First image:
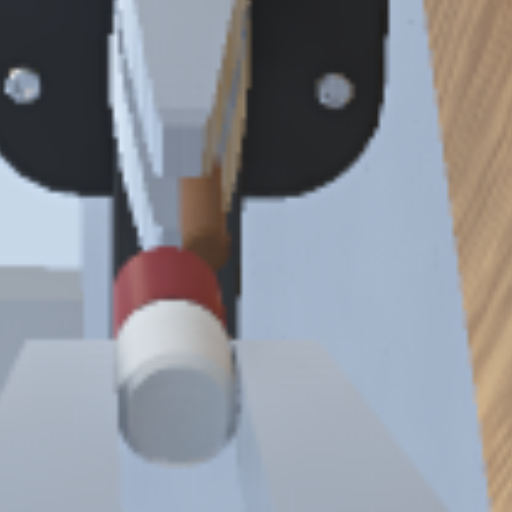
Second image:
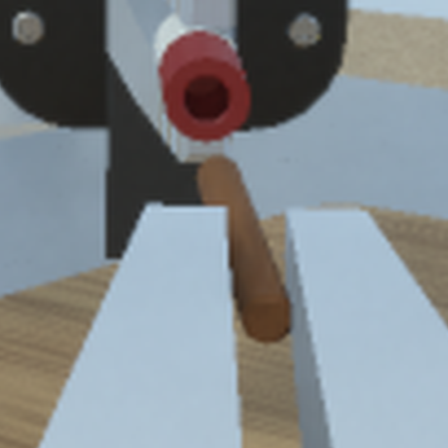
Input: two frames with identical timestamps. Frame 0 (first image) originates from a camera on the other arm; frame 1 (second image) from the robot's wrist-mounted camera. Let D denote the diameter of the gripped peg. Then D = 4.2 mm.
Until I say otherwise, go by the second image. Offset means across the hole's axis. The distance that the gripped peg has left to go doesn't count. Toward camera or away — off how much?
3.8 mm away from the camera.
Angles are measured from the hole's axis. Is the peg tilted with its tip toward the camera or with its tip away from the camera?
It's tilted 3° with its tip toward the camera.
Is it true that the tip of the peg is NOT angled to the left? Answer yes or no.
no
